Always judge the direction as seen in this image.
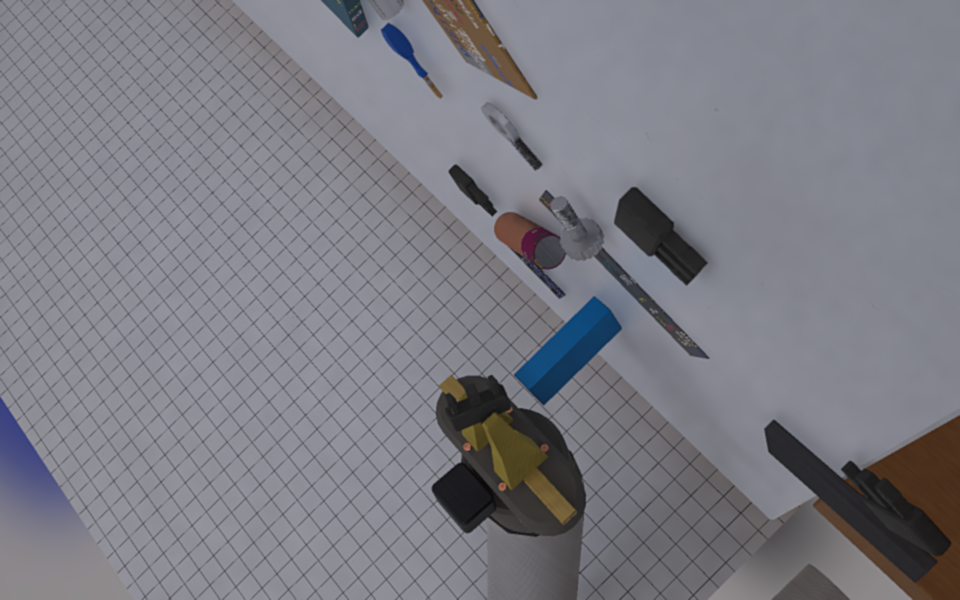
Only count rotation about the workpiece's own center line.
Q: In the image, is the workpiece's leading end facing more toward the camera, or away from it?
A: Toward

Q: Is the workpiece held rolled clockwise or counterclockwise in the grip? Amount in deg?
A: Clockwise, 19°

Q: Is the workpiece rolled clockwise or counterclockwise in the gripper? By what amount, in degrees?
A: Clockwise, 19°
